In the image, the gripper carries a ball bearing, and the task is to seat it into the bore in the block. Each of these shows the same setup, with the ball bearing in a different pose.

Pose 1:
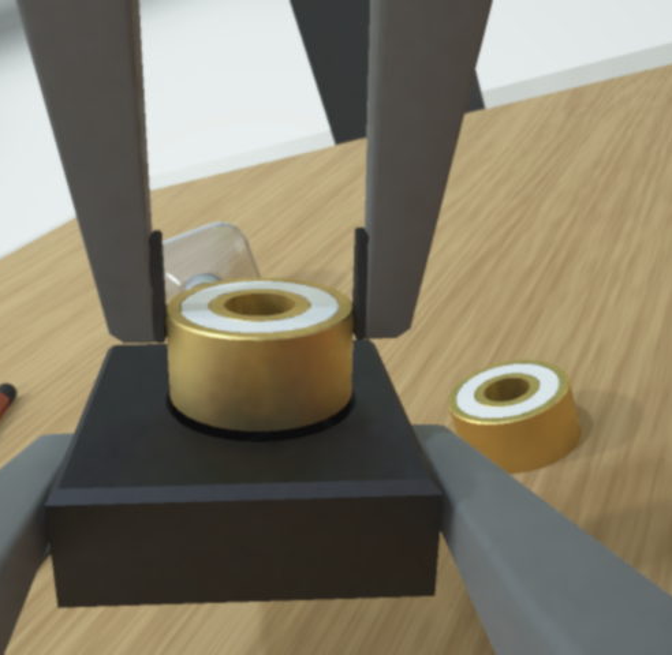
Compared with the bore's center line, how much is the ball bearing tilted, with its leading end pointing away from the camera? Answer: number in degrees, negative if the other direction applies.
0
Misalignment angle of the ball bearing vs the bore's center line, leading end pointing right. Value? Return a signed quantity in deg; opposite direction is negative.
0
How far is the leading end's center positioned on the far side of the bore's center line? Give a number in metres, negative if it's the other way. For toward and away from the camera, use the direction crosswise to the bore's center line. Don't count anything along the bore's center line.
0.000
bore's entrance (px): (260, 395)
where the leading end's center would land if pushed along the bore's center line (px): (260, 395)
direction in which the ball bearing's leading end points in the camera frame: [0.01, 0.94, 0.35]

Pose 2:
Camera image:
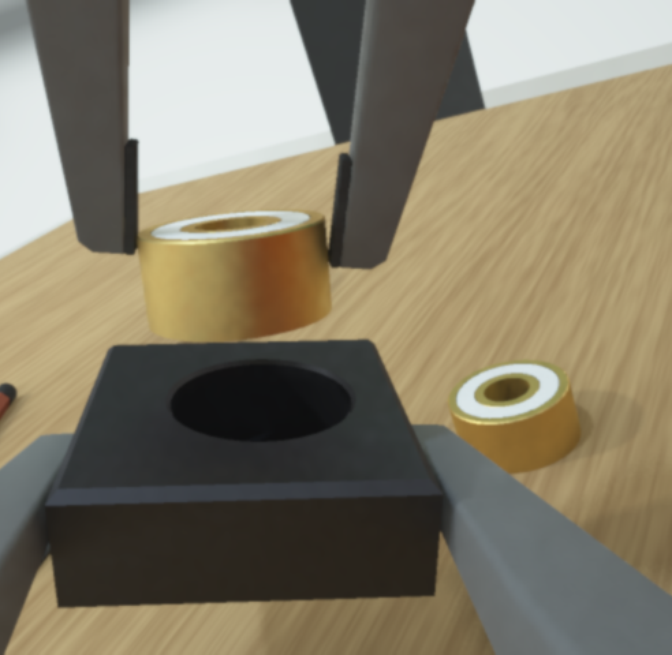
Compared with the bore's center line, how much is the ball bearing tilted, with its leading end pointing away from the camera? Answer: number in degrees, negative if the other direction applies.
-5
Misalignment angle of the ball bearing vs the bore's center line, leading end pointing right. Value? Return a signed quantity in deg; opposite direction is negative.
+5
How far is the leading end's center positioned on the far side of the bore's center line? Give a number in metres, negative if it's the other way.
+0.002
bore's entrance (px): (260, 395)
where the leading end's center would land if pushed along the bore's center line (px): (242, 390)
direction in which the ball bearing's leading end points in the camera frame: [0.10, 0.96, 0.27]

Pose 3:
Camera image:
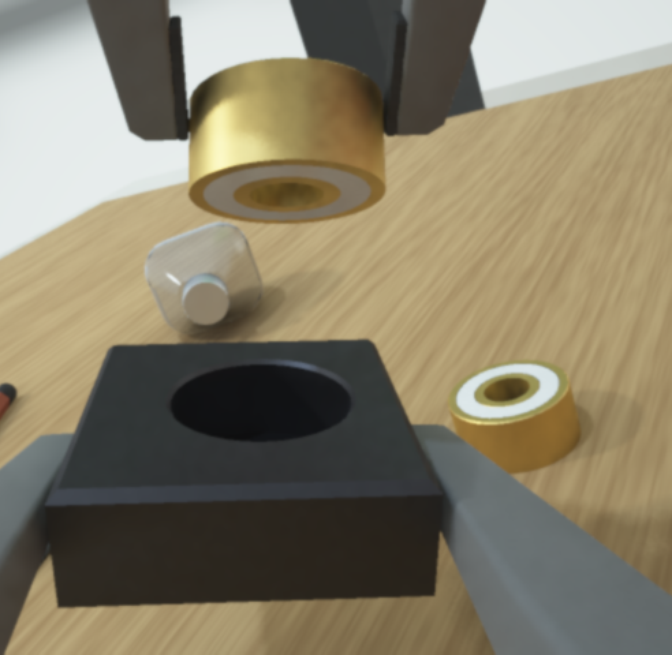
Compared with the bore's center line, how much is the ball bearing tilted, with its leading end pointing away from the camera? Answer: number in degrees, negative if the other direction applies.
-30
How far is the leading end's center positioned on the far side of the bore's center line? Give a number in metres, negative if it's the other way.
+0.001
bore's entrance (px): (260, 395)
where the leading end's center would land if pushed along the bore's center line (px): (286, 393)
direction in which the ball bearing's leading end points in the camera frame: [0.01, 0.99, -0.16]

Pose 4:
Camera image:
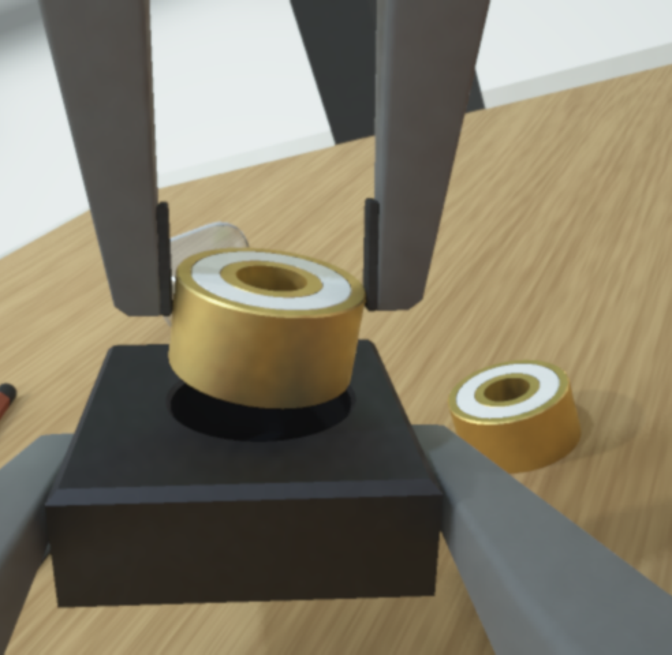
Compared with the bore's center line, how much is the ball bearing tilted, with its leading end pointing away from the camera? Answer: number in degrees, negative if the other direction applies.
+3
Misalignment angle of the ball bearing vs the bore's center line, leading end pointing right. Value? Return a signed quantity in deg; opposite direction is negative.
-8
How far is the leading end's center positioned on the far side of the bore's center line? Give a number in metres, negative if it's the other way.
0.000
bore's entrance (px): (260, 395)
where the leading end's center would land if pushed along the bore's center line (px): (260, 395)
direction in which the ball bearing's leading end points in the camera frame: [-0.12, 0.91, 0.40]

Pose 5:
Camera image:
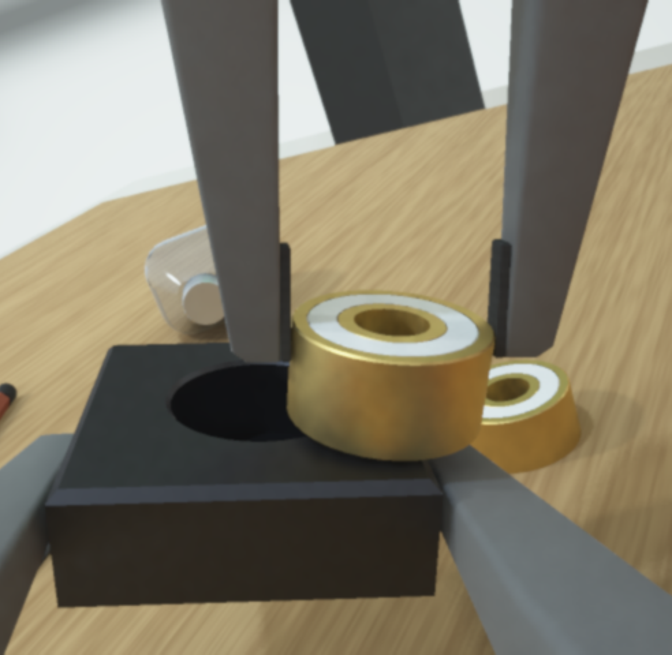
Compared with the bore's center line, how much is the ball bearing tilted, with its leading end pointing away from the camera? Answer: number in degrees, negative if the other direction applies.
+1
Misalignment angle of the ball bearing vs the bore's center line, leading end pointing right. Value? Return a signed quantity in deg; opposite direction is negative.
-3
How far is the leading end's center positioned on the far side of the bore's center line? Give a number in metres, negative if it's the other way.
-0.007
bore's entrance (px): (260, 395)
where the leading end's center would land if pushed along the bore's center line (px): (382, 417)
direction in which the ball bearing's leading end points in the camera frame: [-0.03, 0.93, 0.37]

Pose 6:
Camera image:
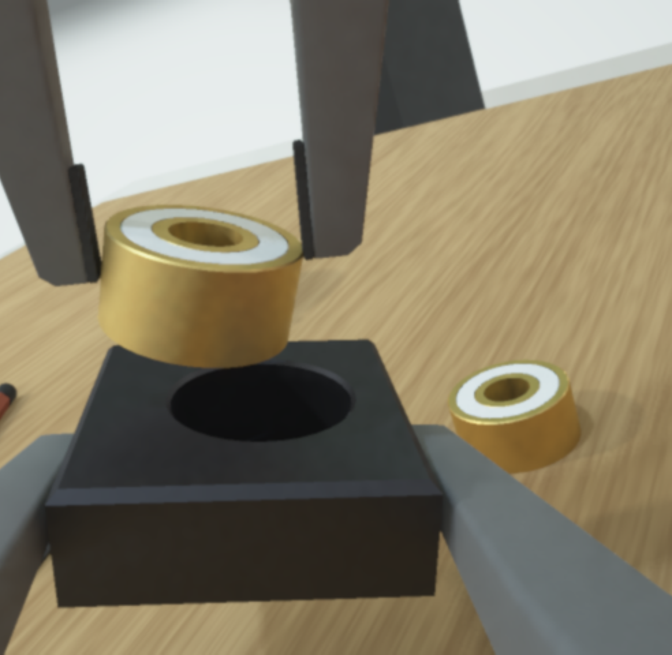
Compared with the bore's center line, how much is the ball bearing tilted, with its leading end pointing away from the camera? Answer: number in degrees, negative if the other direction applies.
+4
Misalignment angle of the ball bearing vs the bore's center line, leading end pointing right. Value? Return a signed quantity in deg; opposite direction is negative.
-9
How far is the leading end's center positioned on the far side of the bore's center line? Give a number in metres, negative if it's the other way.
-0.002
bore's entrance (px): (260, 395)
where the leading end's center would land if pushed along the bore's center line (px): (198, 403)
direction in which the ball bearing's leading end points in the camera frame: [-0.15, 0.90, 0.40]

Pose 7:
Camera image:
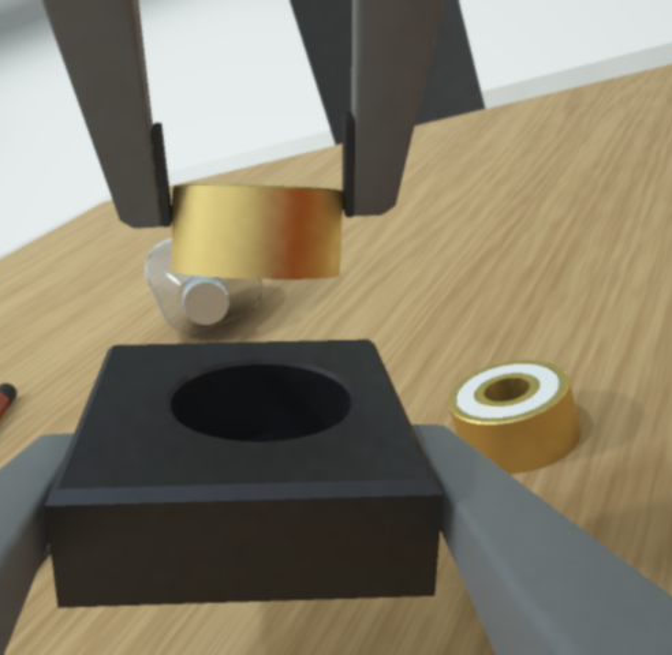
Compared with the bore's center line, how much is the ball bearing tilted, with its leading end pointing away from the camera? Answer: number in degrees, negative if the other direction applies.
-12
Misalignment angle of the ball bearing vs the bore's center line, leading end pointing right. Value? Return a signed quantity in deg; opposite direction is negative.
-2
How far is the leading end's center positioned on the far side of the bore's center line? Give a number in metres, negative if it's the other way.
+0.016
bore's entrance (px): (260, 395)
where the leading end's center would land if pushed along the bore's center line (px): (256, 358)
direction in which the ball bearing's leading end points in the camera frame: [-0.03, 0.99, 0.14]

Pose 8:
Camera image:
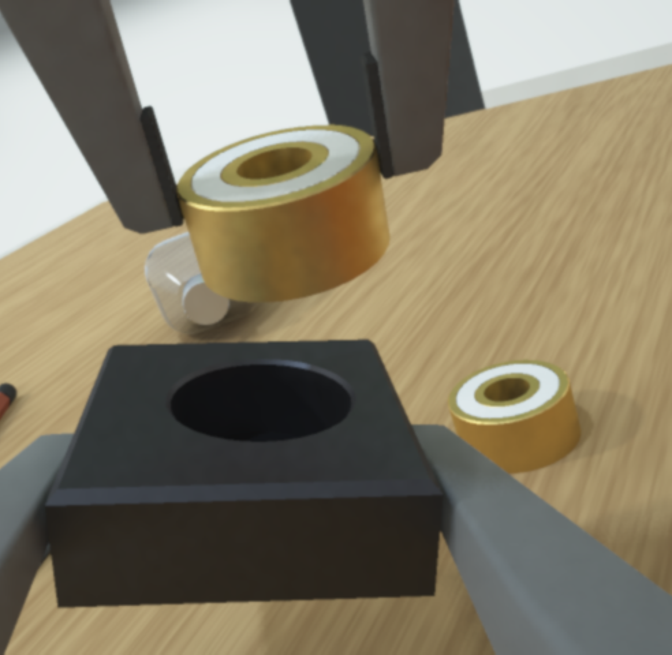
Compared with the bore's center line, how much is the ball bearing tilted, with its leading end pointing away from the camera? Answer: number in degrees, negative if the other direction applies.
+12
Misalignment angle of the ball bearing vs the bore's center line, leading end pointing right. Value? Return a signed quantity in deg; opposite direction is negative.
+12
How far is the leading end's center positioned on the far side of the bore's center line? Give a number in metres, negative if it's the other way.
+0.001
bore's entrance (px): (260, 395)
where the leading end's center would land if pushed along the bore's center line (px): (293, 393)
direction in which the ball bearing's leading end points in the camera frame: [0.22, 0.83, 0.52]
